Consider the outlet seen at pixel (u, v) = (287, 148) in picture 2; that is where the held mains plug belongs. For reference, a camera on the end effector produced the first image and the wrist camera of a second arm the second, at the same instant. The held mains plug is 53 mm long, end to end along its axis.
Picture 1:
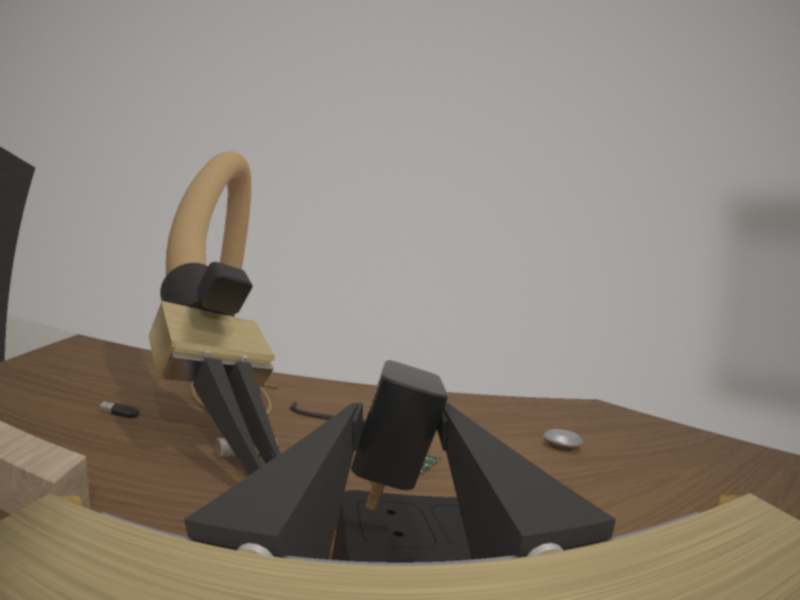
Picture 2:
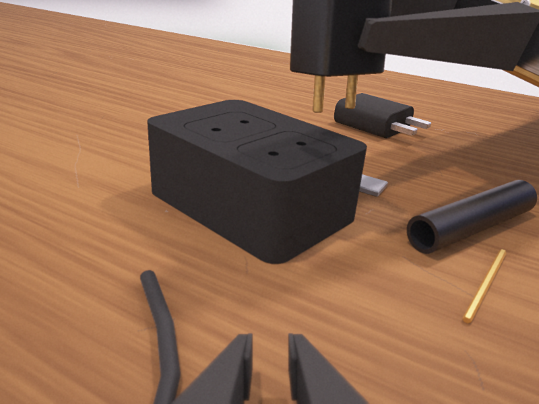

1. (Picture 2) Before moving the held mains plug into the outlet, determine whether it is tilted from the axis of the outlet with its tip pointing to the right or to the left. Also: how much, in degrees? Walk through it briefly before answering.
Tip at (334, 110)
30 mm back along its center line: (339, 35)
If it were straight, that would be at (343, 36)
The difference has a component of 3.7 px to the left
At about 2.51 px/mm, that's 3.7 / 2.51 = 1.5 mm
Its rear end leans asin(1.5 / 30) = 3° that way, so its tip points to the right
Answer: right, 3°
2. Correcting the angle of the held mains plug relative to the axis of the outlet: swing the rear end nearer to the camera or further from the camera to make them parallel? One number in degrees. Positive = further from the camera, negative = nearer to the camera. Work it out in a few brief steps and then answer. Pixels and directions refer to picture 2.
If it were straight, the held mains plug would be seen about 73° from end-on
It's seen about 80° from end-on
Its rear end leans 80 - 73 = 7° further from the camera, so its tip points nearer to the camera
Answer: -7
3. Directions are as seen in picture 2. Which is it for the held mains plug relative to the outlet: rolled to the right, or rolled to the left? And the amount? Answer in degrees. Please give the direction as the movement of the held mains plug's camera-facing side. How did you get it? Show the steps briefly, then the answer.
Across its tip, its midline runs from (313, 112) to (353, 108)
Matched to the outlet, that would run from (317, 113) to (349, 107)
So it's rolled about 10° to the left
Answer: left, 10°
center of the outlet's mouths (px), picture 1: (394, 522)
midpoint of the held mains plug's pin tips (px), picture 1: (372, 495)
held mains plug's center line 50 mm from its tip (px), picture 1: (411, 384)
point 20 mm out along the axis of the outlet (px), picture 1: (403, 485)
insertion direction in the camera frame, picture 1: [-0.19, 0.98, -0.03]
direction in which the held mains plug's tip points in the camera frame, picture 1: [-0.31, 0.95, 0.02]
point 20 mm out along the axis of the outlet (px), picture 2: (291, 105)
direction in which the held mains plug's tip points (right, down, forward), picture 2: [-0.03, 0.93, 0.36]
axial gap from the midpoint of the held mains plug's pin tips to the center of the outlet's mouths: 19.6 mm
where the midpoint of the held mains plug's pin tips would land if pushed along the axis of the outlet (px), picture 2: (328, 152)
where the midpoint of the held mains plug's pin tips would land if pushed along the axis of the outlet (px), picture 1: (365, 533)
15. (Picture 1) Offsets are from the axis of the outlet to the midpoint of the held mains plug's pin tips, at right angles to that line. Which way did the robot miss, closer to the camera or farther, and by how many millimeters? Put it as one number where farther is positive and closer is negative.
-14.2 mm
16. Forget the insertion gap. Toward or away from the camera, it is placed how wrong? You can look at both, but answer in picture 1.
Too much toward the camera
